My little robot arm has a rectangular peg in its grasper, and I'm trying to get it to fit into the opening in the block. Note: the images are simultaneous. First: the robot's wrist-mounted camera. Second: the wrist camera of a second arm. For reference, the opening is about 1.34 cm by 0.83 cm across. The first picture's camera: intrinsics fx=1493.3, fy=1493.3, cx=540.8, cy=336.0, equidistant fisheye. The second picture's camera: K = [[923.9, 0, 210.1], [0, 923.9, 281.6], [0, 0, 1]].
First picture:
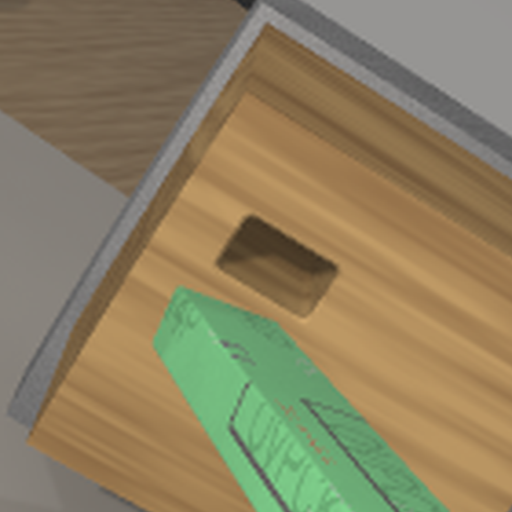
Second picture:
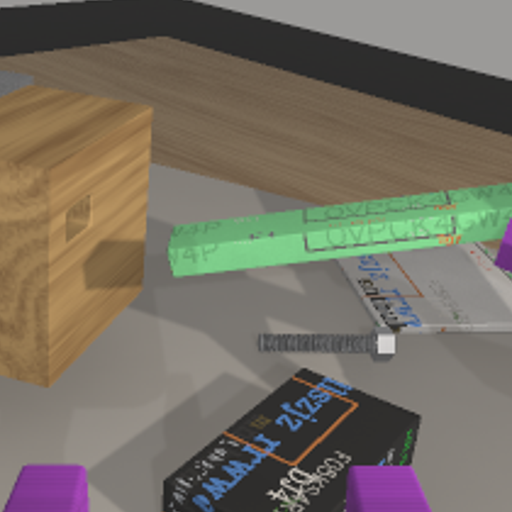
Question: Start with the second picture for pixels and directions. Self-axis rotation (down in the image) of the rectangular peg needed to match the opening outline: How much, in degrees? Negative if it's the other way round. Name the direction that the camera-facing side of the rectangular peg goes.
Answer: -6

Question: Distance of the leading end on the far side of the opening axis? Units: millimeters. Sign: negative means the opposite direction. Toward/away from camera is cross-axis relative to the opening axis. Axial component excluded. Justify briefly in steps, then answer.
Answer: The second picture: leading end at x=173, y=251, opening at x=79, y=219
The first picture: leading end at x=214, y=333, opening at x=277, y=269
Let g be the gap along the axis, d the offset away from the second picture's camera, and s the offset downward in the second picture
s ≈ 2.7 mm
In the second picture it looks 21.8 mm out along the axis: 0.92 g + 0.4 d = 21.8
In the first picture it looks -5.7 mm across the axis (right is positive): 0.64 d - 0.77 s = -5.7
Solving: g = 26.2 mm, d = -5.7 mm
So: -5.7

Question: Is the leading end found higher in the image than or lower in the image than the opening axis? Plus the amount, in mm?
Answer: Lower, 2.7 mm

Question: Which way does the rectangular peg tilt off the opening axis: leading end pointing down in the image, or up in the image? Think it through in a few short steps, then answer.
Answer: Leading end at x=173, y=251
50 mm back along its center line: x=397, y=223
If it were straight, that would be at x=393, y=299
The difference has a component of 75.7 px up in the image
At about 4.69 px/mm, that's 75.7 / 4.69 = 16.1 mm
Its tail end leans asin(16.1 / 50) = 19° that way, so its leading end points down in the image
So: Down
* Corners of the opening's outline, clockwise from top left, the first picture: x=249, y=214, x=341, y=271, x=305, y=322, x=213, y=268
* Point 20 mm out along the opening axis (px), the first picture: x=268, y=337
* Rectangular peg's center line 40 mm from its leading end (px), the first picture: x=328, y=481
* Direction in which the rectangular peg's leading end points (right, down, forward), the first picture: [-0.43, -0.31, 0.85]
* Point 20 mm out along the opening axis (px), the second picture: x=157, y=235
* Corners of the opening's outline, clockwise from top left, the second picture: x=66, y=212, x=92, y=193, x=91, y=225, x=66, y=245
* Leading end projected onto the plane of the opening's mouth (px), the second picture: x=67, y=228
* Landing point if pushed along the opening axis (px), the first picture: x=234, y=243

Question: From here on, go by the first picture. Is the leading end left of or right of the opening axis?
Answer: Left

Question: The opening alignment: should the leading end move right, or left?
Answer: Right

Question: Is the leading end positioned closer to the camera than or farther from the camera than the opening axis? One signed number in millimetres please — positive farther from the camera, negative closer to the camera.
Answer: -2.4

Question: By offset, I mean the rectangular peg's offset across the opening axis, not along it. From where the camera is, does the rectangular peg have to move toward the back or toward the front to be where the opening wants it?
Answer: back
